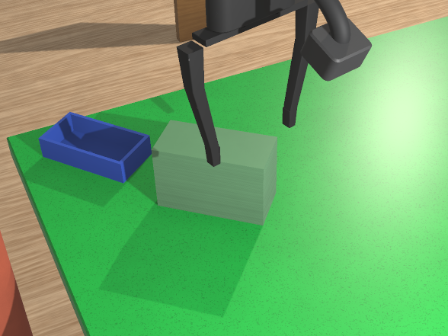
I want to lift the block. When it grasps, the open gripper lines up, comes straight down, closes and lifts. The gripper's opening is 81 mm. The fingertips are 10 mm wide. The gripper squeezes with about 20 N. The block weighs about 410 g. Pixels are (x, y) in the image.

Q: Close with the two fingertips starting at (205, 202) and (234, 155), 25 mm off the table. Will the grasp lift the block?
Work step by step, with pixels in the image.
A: Way in: clear.
The fingers overlap it by 49 mm from their tips.
Width at the pads: 54 mm
Once gripped, the pads press on it head-on.
Weight: about 410 g
Center of mass: (216, 172), 2 mm horizontally from the middle of where it's gripped
The pads can hold that.
Answer: Yes
